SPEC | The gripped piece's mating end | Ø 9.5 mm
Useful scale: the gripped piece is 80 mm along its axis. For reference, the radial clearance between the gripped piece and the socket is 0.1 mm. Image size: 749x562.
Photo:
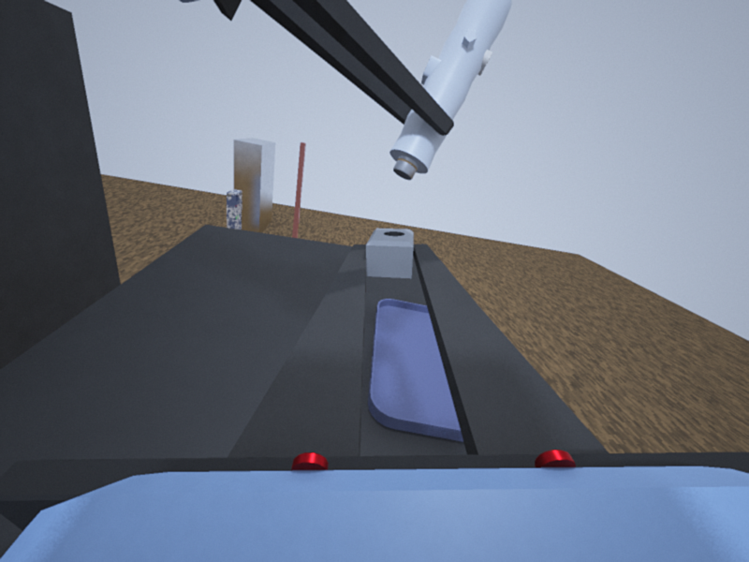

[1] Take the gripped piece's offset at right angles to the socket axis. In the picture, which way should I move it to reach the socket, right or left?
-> left

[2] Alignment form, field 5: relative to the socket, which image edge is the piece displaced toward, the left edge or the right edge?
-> Right edge

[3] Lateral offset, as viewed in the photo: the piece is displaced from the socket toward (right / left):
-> Right

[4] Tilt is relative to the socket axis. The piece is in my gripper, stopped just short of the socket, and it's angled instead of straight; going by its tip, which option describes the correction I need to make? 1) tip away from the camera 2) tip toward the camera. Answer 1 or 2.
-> 1

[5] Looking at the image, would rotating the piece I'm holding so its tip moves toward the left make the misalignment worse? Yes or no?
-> Yes

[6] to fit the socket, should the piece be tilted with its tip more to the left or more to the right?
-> right

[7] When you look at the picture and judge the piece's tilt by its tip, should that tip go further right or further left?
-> The tip should go further right.
